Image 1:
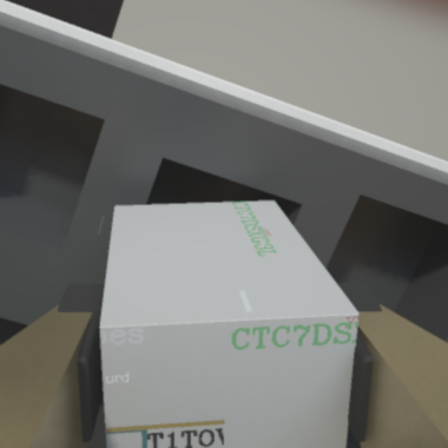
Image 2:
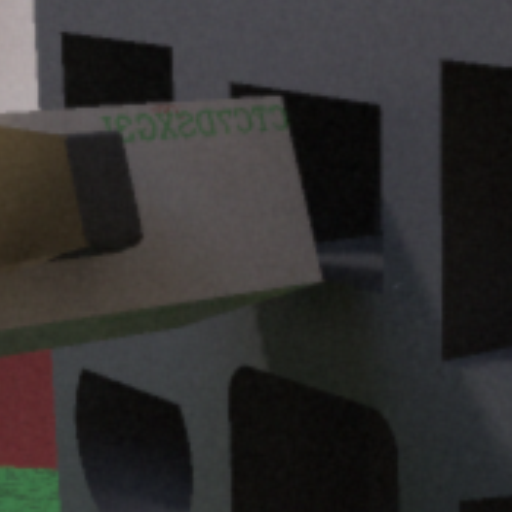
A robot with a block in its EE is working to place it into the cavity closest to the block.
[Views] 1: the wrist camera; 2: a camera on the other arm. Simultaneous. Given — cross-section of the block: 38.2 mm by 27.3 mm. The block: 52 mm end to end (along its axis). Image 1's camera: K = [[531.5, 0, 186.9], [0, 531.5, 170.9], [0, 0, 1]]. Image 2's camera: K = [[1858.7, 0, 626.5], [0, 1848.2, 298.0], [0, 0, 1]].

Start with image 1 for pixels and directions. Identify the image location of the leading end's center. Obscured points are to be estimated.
x=195, y=255
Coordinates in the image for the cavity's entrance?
x=214, y=229
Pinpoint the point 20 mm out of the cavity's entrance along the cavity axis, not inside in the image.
x=223, y=262
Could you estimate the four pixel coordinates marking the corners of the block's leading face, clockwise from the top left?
x=114, y=205, x=274, y=200, x=269, y=301, x=119, y=309
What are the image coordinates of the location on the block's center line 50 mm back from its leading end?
x=228, y=392
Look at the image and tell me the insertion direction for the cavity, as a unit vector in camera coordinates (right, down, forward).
[-0.05, -0.28, 0.96]
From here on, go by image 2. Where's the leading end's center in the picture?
x=229, y=216
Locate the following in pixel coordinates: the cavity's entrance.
x=303, y=184
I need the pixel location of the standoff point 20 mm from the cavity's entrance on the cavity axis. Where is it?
x=188, y=197
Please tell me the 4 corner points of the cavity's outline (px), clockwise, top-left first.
x=229, y=81, x=381, y=104, x=383, y=294, x=234, y=255
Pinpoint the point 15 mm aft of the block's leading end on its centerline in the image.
x=142, y=227
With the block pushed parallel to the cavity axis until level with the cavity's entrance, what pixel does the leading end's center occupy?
x=286, y=209
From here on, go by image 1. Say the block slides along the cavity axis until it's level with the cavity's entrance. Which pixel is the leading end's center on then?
x=192, y=239
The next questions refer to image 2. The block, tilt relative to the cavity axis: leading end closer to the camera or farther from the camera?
Farther
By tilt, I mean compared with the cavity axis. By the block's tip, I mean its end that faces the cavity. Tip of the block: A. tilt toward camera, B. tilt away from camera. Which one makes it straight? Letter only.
A
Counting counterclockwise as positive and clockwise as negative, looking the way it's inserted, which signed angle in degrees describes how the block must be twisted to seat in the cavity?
-20°
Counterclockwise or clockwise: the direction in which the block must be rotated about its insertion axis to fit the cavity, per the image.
clockwise
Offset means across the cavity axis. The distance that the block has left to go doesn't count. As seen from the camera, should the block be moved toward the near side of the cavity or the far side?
near
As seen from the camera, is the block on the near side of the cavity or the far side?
far
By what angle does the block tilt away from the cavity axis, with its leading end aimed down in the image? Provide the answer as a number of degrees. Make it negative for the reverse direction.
1
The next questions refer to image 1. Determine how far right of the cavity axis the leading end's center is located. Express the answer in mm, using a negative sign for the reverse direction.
-6.2
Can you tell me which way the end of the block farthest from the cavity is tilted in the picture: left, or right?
Right
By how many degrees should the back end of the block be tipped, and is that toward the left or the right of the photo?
2°, toward the left.
